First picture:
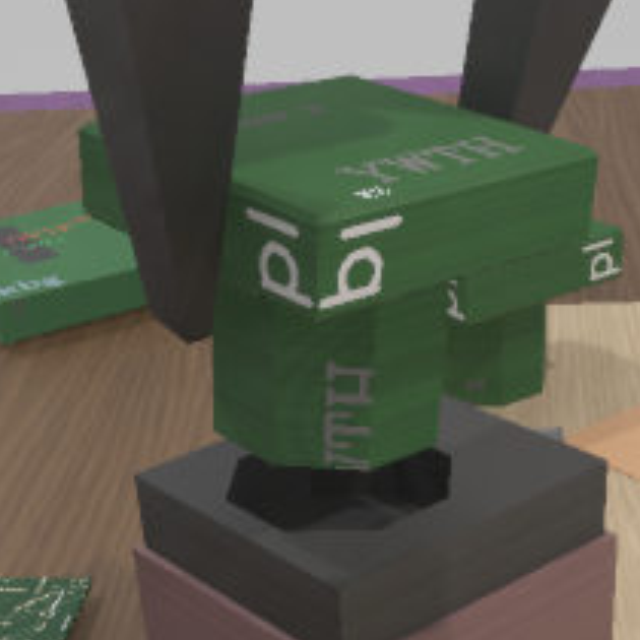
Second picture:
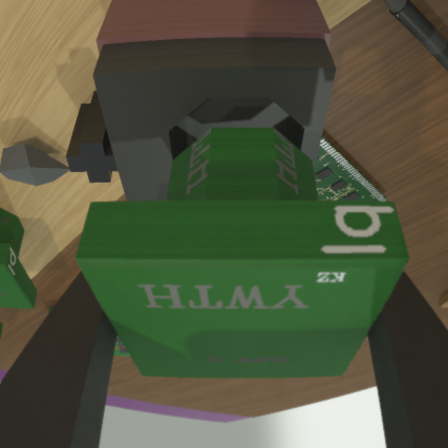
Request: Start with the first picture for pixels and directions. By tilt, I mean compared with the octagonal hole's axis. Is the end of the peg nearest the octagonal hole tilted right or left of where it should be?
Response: left
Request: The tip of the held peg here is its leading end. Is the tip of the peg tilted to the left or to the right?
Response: The tip is tilted to the left.
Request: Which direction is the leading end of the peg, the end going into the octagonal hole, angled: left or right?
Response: left
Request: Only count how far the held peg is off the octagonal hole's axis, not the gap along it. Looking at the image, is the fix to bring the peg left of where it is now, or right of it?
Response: The fix is to bring it right.
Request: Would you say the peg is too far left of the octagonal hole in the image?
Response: Yes
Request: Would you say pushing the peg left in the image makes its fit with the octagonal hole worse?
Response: Yes
